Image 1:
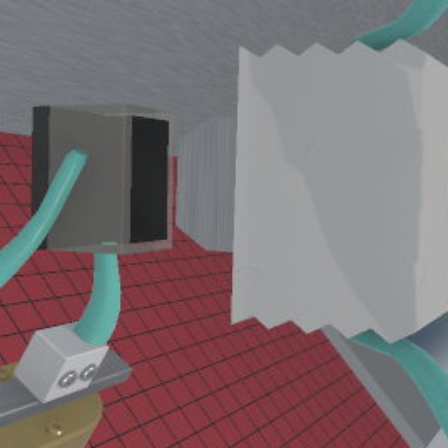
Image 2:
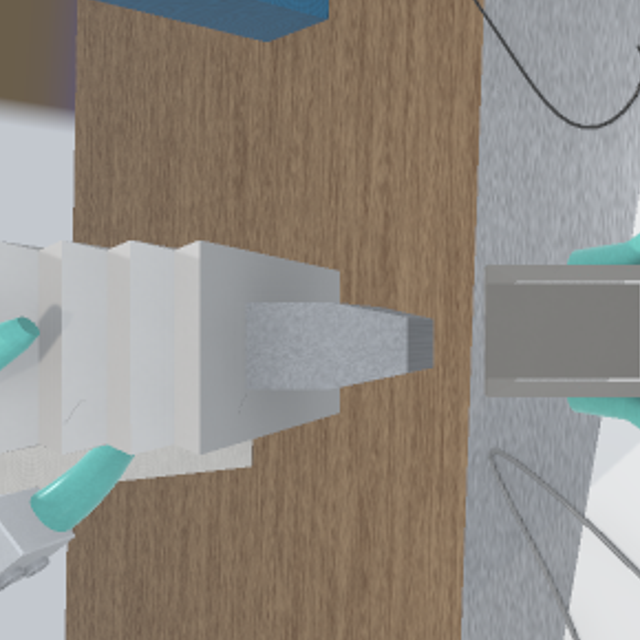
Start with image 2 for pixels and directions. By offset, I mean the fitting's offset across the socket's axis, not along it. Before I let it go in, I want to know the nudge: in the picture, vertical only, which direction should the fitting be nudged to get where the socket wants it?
Up

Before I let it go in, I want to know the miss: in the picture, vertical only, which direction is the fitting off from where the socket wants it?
Down
